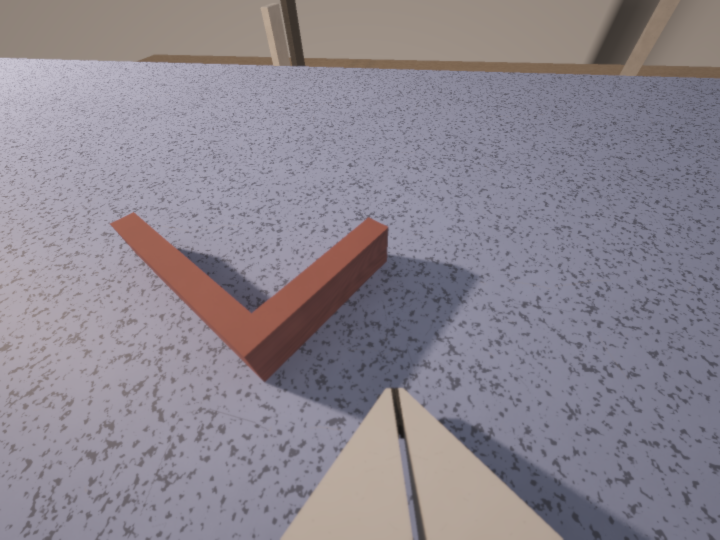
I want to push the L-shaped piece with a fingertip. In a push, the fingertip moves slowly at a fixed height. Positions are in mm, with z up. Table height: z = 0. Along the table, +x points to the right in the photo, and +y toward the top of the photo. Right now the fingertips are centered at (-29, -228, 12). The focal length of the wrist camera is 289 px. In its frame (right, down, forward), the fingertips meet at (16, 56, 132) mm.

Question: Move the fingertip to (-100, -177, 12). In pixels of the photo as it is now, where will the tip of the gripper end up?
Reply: (264, 304)

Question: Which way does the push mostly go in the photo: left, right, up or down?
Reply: left

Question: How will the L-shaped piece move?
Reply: It slides along with almost no turn.

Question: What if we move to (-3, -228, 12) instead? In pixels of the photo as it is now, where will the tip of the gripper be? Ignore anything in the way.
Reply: (451, 392)

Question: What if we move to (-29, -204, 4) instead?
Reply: (390, 352)

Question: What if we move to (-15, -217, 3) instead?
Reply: (419, 377)
